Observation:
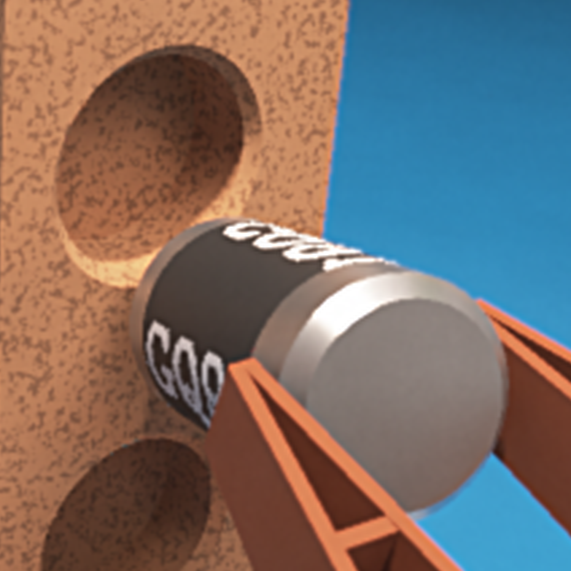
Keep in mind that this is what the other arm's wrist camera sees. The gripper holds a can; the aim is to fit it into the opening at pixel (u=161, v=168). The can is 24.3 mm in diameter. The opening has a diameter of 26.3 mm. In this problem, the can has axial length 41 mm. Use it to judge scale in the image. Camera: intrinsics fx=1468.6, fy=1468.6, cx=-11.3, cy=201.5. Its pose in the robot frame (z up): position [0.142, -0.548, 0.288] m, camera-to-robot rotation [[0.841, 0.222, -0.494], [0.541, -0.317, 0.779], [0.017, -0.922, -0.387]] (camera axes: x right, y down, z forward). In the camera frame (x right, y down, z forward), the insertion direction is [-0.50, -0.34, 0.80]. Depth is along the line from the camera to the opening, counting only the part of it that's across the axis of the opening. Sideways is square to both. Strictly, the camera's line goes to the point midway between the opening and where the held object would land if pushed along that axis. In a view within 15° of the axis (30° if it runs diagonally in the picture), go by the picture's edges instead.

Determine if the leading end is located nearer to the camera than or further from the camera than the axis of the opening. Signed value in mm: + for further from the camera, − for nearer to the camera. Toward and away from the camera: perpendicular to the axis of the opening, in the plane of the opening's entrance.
15.2
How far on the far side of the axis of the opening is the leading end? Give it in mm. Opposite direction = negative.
15.2
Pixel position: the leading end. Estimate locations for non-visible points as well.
(220, 316)
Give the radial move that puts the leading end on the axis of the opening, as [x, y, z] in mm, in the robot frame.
[-2.8, -5.3, 17.9]
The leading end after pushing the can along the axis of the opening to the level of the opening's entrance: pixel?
(192, 298)
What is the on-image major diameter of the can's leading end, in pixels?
171 px
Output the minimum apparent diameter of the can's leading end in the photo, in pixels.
154 px
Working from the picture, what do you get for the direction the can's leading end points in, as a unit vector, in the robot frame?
[-0.72, 0.64, -0.26]
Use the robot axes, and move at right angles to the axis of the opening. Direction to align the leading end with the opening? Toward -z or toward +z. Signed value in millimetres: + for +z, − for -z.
17.9
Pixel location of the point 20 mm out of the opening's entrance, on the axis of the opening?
(275, 231)
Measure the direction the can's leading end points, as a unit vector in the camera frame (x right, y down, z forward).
[-0.26, -0.13, 0.96]
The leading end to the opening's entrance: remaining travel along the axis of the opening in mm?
5.4 mm
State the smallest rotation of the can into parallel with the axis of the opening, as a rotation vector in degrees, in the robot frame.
[7, 13, 14]
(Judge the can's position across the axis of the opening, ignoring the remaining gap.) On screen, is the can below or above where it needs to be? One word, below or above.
below
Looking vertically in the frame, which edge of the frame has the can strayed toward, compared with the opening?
The bottom edge
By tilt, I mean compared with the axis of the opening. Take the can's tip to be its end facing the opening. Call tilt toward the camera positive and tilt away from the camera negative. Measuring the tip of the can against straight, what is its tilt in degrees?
-20°
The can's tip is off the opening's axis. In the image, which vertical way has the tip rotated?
Down
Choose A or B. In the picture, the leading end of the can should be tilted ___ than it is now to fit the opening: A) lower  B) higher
B
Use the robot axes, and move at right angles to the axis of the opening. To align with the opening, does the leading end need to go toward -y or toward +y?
-y
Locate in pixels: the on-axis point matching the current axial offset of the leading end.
(189, 184)
